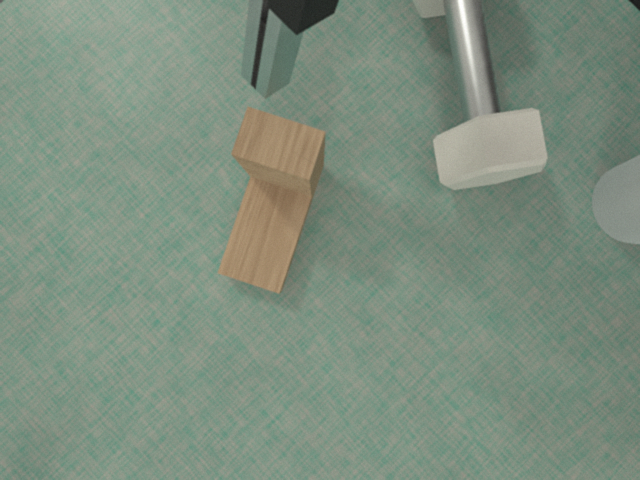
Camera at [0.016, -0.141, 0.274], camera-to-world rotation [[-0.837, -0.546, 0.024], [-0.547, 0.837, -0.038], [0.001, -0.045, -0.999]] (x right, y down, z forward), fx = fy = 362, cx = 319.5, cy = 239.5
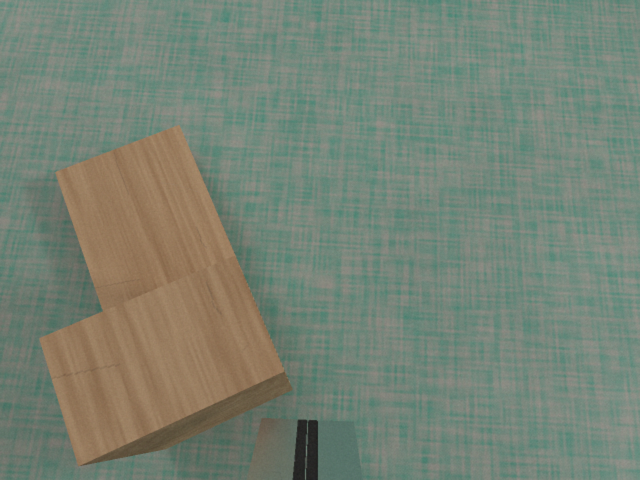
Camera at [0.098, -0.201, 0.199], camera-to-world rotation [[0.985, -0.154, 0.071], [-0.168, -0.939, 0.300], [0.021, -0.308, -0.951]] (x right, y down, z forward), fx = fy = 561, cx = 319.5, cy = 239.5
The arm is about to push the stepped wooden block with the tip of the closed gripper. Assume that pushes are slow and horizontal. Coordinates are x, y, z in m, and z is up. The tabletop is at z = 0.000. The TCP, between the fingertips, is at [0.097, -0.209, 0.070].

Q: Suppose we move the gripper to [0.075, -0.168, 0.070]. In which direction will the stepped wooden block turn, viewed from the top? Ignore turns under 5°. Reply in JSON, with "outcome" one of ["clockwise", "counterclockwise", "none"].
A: {"outcome": "counterclockwise"}

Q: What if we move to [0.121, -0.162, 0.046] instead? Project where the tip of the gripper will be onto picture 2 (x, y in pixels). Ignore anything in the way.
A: [362, 267]

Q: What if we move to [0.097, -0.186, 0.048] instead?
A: [291, 363]
